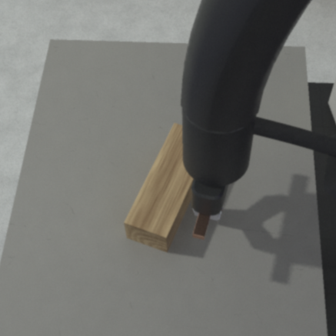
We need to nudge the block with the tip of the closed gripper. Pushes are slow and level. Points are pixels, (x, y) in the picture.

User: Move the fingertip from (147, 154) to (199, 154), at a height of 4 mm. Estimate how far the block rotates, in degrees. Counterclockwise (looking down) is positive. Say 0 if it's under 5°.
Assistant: -34
